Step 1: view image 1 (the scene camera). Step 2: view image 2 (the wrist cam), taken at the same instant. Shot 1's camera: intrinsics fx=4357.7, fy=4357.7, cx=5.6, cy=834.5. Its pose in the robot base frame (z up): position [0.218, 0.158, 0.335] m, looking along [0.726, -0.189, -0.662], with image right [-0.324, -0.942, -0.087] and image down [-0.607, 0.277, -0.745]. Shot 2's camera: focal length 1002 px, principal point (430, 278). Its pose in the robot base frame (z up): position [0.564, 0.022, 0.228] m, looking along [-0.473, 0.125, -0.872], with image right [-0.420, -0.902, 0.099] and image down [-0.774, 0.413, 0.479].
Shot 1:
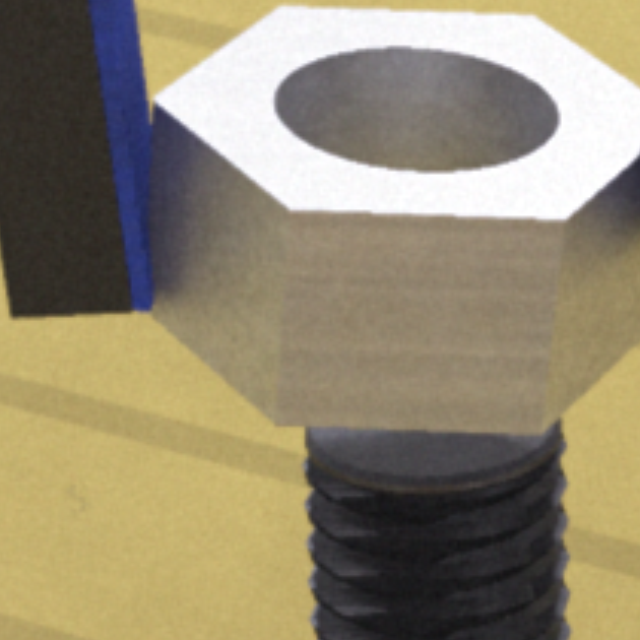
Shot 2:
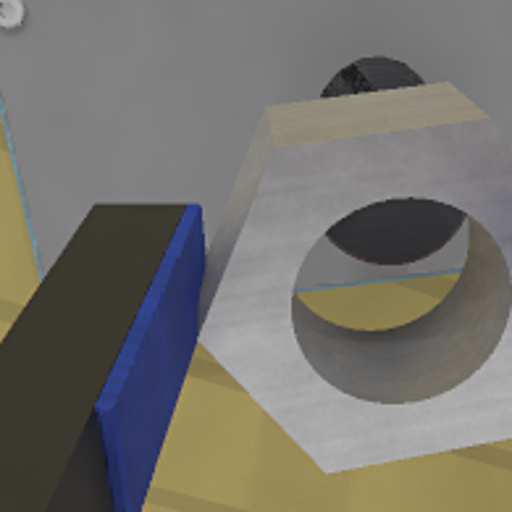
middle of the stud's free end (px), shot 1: (432, 422)
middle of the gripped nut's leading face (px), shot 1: (397, 322)
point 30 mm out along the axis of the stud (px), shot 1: (421, 105)
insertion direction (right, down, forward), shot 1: [0.08, 0.86, 0.50]
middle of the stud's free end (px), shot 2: (390, 186)
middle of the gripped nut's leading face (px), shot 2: (376, 243)
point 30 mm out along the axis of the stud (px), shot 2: (402, 246)
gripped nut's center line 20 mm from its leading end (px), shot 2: (403, 303)
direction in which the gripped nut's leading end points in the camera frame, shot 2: [-0.20, -0.36, 0.91]
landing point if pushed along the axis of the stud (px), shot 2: (373, 219)
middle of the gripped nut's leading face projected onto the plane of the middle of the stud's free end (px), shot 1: (402, 445)
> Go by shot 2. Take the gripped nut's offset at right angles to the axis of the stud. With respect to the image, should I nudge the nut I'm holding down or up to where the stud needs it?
up
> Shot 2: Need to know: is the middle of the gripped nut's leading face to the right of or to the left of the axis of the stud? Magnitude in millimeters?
left, 2.4 mm
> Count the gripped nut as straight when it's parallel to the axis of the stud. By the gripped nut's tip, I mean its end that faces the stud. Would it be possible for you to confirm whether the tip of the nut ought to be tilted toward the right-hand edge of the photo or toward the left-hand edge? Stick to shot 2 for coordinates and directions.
It ought to be tilted toward the right-hand edge.
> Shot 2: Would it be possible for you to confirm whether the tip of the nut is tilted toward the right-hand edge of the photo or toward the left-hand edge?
It is tilted toward the left-hand edge.
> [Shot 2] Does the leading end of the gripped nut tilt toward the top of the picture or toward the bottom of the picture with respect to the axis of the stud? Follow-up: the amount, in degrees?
up, 4°
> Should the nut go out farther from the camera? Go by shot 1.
Yes
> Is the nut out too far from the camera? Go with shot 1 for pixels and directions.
No
